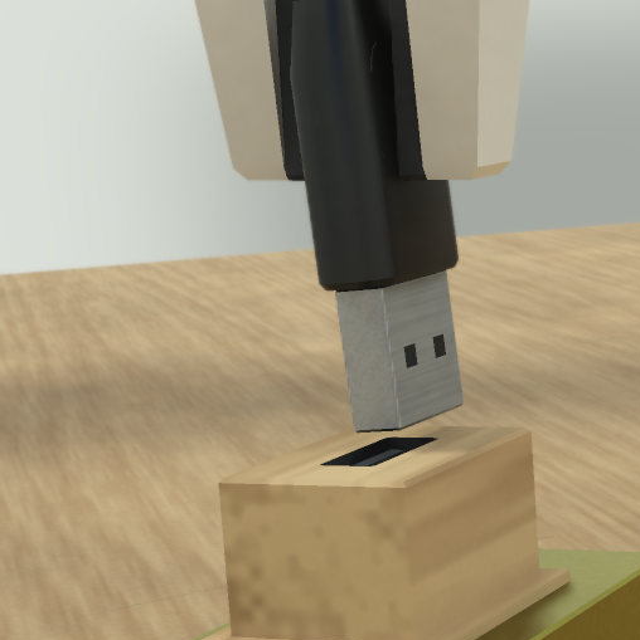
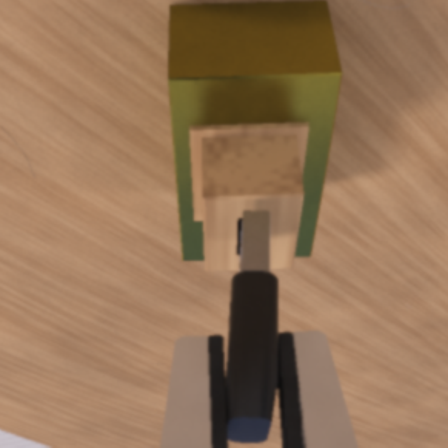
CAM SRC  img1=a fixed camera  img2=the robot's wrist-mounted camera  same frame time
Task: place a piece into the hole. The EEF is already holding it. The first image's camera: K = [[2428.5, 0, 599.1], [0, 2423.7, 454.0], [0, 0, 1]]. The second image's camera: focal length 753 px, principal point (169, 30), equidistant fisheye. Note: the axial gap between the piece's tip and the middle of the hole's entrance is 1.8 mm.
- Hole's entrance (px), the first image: (380, 451)
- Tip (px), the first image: (410, 419)
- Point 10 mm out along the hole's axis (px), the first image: (371, 331)
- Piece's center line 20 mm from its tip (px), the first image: (378, 182)
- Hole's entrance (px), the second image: (251, 236)
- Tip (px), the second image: (254, 229)
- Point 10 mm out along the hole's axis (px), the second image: (254, 286)
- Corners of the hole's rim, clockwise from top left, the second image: (237, 217), (267, 216), (263, 254), (236, 255)
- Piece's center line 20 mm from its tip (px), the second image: (252, 337)
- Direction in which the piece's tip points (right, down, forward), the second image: [0.09, -0.67, 0.73]
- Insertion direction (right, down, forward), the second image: [0.02, -0.67, 0.74]
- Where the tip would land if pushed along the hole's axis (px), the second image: (254, 220)
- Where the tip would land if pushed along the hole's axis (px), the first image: (411, 440)

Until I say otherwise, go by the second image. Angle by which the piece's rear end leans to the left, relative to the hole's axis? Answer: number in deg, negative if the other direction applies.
4

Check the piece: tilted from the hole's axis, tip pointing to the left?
No

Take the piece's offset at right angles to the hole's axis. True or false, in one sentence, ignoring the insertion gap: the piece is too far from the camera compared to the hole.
False, it is not too far from the camera.

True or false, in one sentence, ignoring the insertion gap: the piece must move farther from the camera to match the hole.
True, it must move farther from the camera.

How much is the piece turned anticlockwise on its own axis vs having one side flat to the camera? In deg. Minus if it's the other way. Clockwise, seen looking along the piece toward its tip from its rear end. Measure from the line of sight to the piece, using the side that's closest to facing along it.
-2

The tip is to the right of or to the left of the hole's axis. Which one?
Right

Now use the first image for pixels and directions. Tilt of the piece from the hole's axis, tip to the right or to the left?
Right

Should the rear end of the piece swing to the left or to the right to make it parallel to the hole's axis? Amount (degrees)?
4° right
